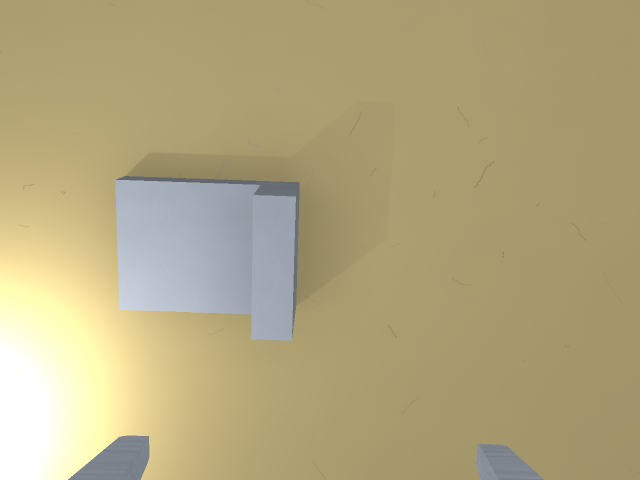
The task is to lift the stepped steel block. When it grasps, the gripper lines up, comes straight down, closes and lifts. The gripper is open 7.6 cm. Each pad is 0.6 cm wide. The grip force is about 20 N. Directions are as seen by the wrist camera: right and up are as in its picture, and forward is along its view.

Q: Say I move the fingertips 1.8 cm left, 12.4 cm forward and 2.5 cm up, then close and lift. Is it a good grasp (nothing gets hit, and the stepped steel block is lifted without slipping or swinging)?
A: Yes.
